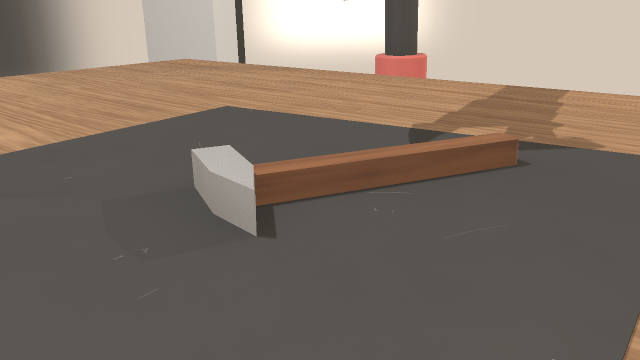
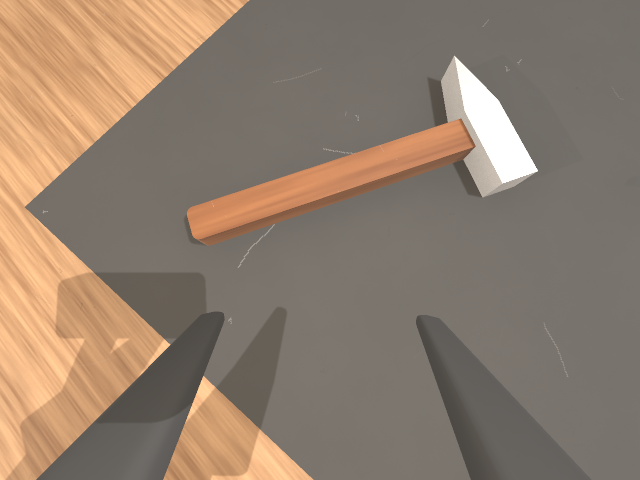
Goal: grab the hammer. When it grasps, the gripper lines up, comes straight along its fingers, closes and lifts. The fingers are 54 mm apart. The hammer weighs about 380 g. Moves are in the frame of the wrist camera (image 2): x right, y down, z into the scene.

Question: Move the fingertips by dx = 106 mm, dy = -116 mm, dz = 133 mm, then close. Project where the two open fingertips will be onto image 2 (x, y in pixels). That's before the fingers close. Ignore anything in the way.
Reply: [431, 106] and [507, 107]

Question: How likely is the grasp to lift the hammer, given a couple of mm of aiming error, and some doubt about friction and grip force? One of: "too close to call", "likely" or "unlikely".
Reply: likely
